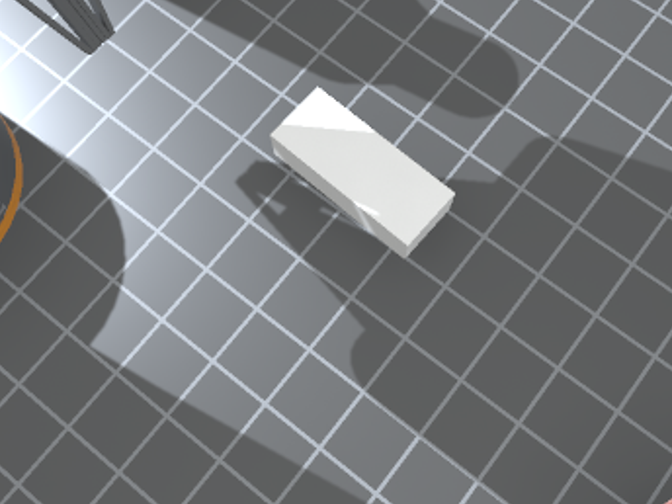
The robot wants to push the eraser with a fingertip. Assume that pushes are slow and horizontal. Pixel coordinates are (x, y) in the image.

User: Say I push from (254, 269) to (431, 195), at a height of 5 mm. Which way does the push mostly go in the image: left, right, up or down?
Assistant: right

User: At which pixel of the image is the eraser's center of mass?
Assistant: (360, 172)

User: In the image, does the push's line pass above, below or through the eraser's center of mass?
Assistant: Below it

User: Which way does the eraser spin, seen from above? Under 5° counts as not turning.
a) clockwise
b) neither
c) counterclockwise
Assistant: c
